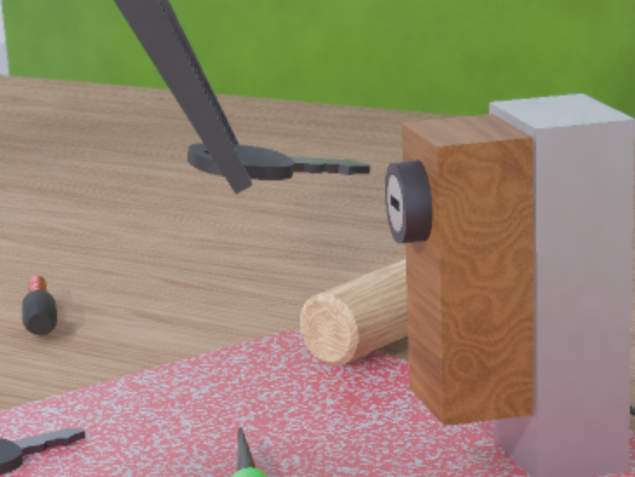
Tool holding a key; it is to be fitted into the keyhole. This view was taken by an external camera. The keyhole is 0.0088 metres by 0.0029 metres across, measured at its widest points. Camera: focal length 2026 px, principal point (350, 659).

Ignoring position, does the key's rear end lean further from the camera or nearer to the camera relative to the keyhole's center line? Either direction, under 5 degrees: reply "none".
nearer

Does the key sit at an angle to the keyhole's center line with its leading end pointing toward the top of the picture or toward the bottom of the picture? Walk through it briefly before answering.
Leading end at (368, 168)
30 mm back along its center line: (255, 162)
If it were straight, that would be at (251, 180)
The difference has a component of 17.8 px toward the top of the picture
At about 4.17 px/mm, that's 17.8 / 4.17 = 4.3 mm
Its rear end leans asin(4.3 / 30) = 8° that way, so its leading end points toward the bottom of the picture
=> down

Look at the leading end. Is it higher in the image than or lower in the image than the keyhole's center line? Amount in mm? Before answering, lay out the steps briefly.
Leading end at (368, 168), keyhole at (395, 203)
Gap along the axis ≈ 6.7 mm
Pushed straight in, it lands at (394, 166)
Its miss has a component of 37.1 px toward the top of the picture
Scale that way ≈ 4.06 px/mm
Offset = 37.1 / 4.06 = 9.1 mm
=> 9.1 mm higher

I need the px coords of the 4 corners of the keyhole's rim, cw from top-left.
(390, 194), (399, 201), (400, 213), (391, 205)

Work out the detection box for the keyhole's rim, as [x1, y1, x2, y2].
[390, 194, 400, 213]

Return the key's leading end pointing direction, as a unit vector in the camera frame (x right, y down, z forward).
[0.93, -0.03, 0.36]

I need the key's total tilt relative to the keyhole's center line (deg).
11

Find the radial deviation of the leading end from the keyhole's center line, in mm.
9.4
